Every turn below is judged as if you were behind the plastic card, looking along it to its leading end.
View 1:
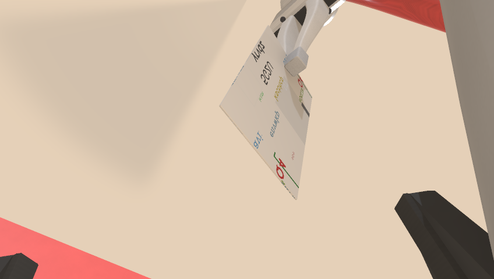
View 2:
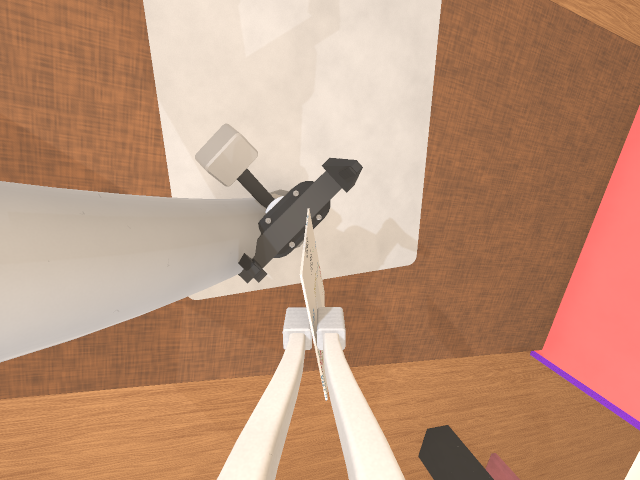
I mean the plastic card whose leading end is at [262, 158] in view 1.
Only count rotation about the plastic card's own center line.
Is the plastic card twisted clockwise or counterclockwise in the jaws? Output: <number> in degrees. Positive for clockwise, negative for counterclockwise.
-9
